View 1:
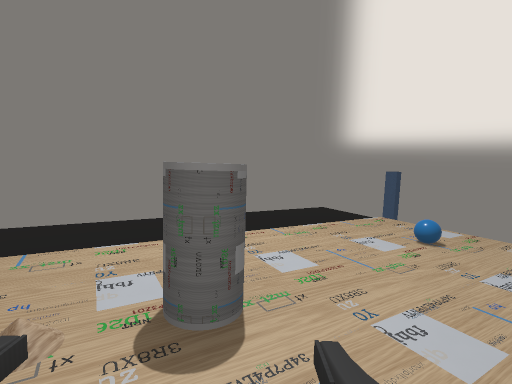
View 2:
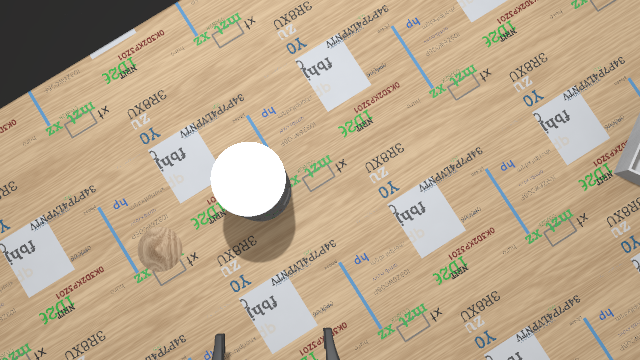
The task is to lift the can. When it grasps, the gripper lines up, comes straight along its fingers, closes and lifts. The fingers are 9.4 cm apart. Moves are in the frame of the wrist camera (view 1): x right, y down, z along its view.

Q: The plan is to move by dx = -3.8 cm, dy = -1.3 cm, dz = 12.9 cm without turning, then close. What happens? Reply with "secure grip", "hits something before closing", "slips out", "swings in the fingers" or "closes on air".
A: hits something before closing
